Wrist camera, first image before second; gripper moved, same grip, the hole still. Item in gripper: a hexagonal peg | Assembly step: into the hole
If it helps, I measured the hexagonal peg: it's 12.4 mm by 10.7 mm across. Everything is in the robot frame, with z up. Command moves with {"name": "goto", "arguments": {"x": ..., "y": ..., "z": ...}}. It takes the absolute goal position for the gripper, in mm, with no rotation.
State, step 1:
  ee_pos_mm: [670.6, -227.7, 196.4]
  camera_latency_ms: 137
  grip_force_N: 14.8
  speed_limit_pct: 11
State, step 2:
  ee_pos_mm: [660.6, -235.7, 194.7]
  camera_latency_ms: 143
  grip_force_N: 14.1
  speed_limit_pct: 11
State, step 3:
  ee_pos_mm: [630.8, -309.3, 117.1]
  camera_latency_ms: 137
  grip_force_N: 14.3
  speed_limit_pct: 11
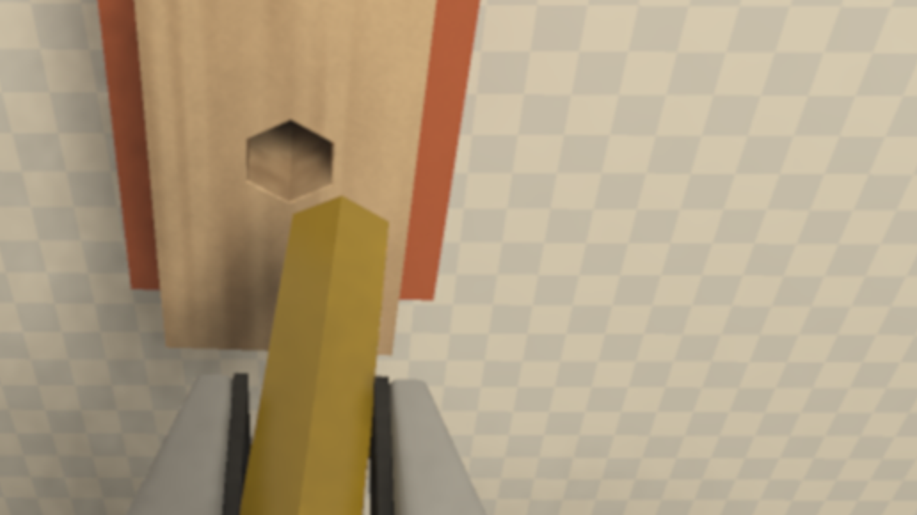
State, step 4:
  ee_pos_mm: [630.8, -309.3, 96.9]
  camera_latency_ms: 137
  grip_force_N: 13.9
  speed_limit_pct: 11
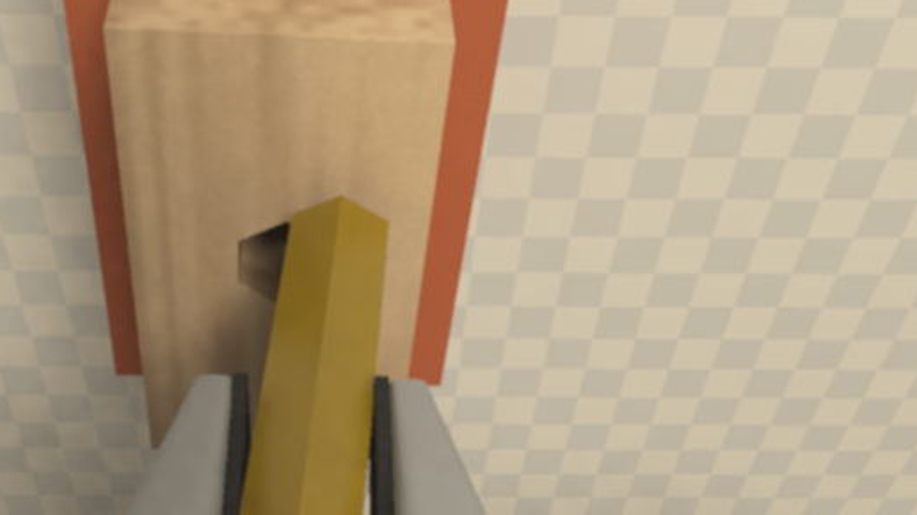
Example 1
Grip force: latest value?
13.9 N
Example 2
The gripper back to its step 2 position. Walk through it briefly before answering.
Now at [630.8, -309.3, 96.9]
Move by [29.8, 73.6, 97.8]
x: 630.8 + 29.8 = 660.6
y: -309.3 + 73.6 = -235.7
z: 96.9 + 97.8 = 194.7
Answer: {"name": "goto", "arguments": {"x": 660.6, "y": -235.7, "z": 194.7}}
